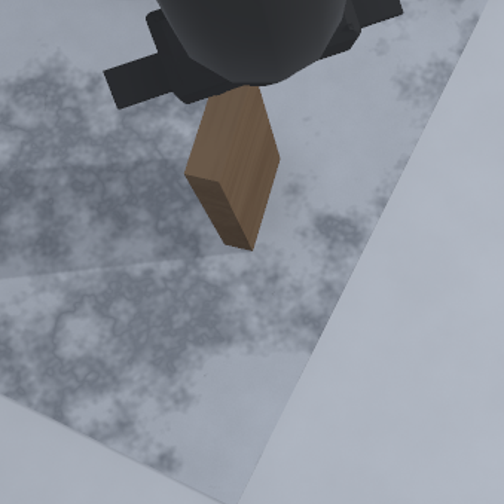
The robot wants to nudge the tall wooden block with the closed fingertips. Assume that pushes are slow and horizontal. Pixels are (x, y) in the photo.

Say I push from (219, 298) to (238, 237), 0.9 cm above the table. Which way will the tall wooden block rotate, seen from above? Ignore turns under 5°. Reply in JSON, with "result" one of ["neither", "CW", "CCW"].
{"result": "neither"}
